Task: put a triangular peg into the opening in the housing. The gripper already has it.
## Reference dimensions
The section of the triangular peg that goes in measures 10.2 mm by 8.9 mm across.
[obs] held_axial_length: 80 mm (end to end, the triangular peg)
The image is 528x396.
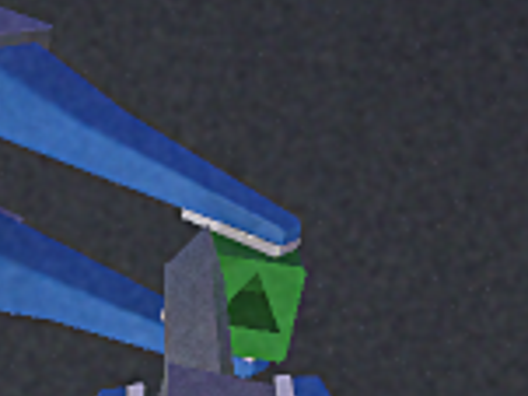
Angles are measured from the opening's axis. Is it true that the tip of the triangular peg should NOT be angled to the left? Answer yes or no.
no
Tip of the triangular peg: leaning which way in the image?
Right
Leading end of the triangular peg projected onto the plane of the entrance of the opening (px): (198, 252)
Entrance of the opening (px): (248, 309)
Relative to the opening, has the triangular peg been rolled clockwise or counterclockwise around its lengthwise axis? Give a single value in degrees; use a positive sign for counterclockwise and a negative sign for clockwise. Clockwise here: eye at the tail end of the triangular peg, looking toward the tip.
-3
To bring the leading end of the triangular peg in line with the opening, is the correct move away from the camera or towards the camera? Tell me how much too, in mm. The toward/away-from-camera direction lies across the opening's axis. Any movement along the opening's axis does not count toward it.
Away, 12.1 mm
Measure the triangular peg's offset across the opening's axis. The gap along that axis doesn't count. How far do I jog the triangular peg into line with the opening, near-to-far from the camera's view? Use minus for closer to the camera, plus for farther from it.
+12.1 mm
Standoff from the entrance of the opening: 1.5 mm
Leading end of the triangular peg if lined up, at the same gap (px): (249, 313)
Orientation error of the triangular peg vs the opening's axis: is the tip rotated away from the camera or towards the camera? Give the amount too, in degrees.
Away, 2 degrees
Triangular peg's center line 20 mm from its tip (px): (202, 304)
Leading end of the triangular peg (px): (199, 256)
